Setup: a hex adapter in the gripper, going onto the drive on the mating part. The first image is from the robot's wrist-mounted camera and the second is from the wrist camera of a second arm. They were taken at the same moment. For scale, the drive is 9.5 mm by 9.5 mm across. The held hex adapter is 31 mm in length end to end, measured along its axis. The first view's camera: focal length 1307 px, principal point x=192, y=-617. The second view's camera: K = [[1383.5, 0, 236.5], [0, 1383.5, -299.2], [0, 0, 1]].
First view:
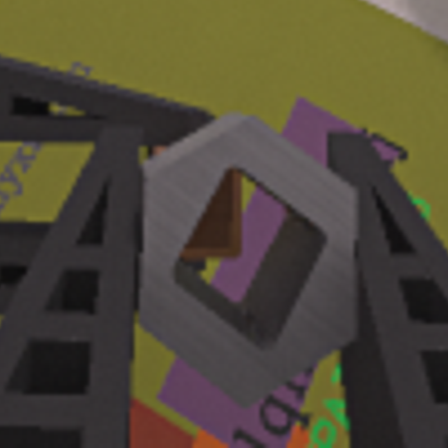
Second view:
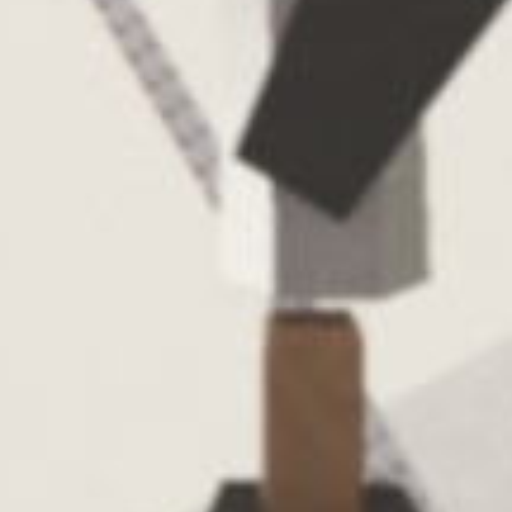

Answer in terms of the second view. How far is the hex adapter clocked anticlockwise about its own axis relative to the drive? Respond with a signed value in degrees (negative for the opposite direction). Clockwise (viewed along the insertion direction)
-32
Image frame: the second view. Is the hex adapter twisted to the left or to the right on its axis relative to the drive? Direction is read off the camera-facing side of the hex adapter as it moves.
Left
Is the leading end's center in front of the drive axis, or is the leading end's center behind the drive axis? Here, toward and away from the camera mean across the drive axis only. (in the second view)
Behind
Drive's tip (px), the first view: x=197, y=207
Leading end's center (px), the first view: x=223, y=226
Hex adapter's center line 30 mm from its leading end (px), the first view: x=248, y=253
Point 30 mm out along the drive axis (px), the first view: x=206, y=240
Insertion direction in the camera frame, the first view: [-0.02, 0.47, 0.88]
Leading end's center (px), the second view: x=325, y=283
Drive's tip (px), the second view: x=312, y=317
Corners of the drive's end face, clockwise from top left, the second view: x=270, y=307, x=350, y=308, x=357, y=328, x=272, y=326
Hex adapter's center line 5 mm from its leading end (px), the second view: x=324, y=229
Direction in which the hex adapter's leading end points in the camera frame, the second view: [0.01, 0.97, -0.22]
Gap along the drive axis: 0.26 cm
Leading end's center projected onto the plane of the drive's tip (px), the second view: x=325, y=311
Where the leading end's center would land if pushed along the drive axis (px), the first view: x=222, y=223
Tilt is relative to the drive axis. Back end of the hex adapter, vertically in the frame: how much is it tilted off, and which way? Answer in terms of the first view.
2°, up
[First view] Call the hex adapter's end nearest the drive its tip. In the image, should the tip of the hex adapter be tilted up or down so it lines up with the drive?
up
